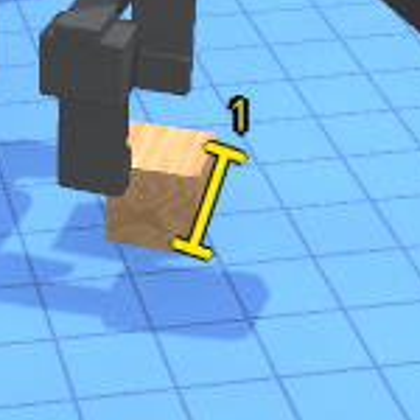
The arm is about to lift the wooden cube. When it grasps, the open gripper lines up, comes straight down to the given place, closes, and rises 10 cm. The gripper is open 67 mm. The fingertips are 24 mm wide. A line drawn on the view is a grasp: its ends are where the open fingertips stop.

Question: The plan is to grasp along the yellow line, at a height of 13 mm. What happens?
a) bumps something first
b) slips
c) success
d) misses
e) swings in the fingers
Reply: c
